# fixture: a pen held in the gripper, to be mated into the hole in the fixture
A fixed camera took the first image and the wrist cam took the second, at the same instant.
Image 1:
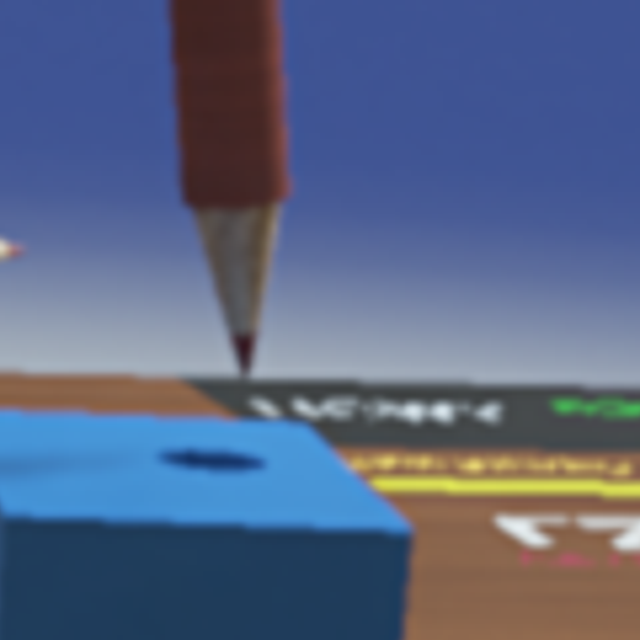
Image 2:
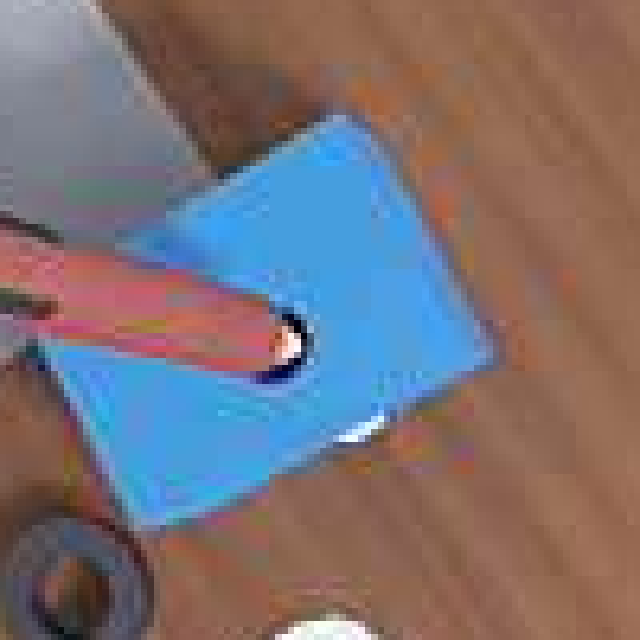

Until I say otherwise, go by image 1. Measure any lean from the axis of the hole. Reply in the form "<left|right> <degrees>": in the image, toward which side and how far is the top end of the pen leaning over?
left 7
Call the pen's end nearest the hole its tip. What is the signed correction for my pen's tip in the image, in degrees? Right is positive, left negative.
-7°
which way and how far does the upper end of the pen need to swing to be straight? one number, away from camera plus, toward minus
+9°
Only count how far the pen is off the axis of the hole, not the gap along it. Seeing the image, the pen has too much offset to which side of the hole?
The right
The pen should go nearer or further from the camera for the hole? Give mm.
Nearer, 4.8 mm.
